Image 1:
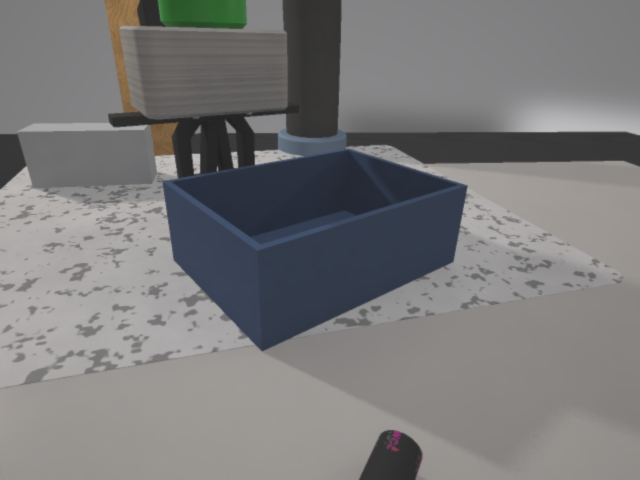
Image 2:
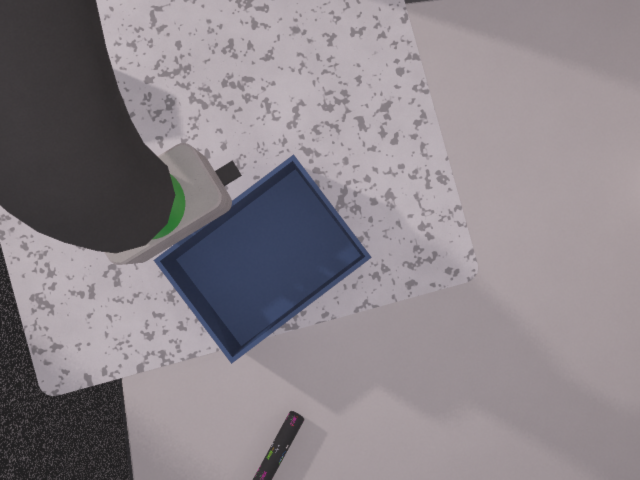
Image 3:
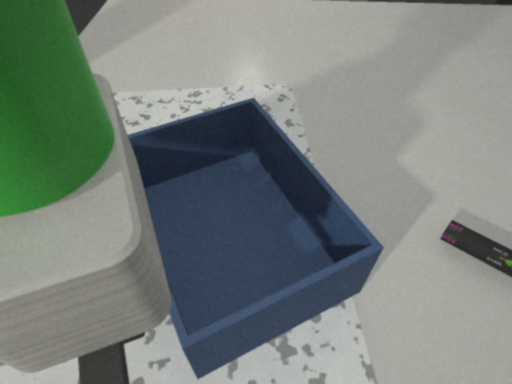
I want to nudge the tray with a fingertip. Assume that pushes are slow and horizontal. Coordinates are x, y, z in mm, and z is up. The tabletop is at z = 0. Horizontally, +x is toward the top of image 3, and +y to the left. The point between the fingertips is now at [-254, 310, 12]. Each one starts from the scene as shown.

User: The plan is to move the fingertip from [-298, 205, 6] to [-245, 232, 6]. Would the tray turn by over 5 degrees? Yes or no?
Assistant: No

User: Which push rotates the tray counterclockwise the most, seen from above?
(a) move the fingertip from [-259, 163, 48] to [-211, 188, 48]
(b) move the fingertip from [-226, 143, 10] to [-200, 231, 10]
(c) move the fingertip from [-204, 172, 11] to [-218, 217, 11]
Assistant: (a)

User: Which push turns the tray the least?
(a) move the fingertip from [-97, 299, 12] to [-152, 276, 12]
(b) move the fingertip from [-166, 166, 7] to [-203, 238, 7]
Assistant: (a)

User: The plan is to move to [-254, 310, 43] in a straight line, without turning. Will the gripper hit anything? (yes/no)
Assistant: no

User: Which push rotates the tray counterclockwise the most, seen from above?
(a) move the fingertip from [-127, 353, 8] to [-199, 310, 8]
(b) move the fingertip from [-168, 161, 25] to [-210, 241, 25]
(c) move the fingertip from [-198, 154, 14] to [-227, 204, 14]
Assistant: (a)

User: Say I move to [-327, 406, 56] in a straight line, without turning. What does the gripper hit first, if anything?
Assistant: Nothing

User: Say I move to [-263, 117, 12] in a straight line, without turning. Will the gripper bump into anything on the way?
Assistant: Yes

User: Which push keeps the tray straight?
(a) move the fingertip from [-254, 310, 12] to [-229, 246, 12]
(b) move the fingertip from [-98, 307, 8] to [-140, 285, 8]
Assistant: (b)

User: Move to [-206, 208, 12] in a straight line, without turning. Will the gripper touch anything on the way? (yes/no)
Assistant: yes
